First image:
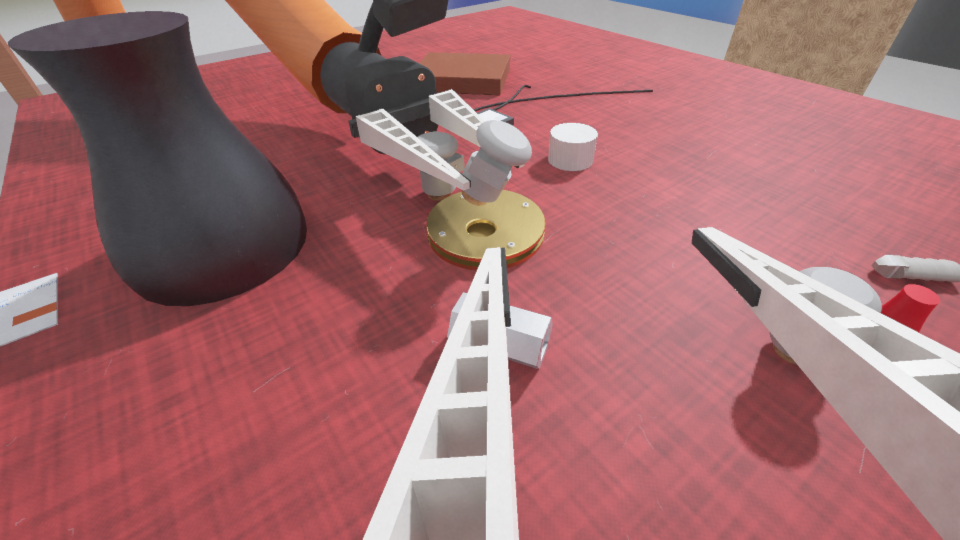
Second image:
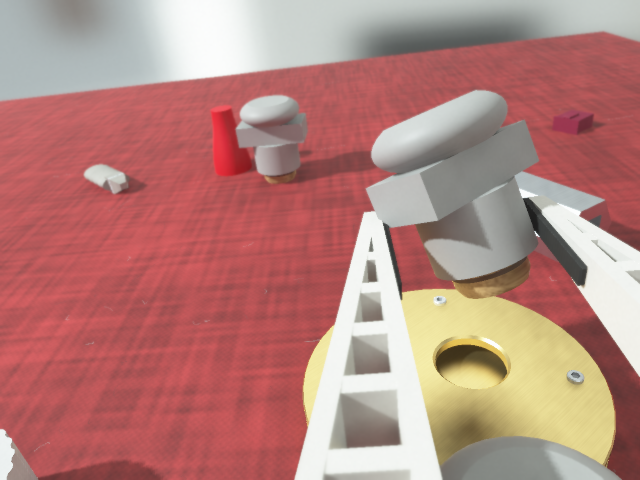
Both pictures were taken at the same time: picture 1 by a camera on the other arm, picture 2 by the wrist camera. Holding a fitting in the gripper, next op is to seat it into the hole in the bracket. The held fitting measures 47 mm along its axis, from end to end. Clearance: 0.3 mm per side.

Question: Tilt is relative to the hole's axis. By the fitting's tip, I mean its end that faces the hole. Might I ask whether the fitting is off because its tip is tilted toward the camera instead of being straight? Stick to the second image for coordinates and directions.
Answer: Yes
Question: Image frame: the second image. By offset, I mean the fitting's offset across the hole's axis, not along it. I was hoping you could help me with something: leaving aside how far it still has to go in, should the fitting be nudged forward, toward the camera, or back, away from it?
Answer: forward
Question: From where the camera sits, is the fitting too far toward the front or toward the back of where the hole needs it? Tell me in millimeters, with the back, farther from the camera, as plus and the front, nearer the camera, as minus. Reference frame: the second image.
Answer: +1.6 mm
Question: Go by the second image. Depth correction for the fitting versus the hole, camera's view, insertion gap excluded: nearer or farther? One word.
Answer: nearer
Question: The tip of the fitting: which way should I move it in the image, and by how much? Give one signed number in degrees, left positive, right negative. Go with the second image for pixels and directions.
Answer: 22.7°
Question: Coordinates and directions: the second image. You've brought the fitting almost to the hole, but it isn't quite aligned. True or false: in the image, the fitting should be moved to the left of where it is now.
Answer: True
